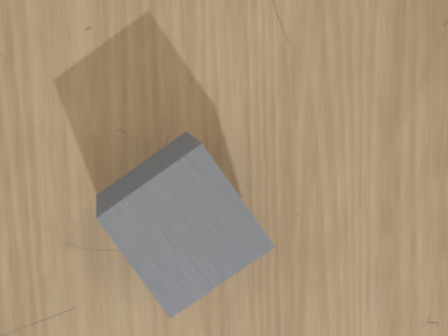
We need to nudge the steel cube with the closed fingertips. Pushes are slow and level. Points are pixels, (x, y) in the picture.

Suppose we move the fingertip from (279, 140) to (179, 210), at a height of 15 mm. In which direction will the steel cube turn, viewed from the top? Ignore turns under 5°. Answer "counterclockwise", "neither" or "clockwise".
neither
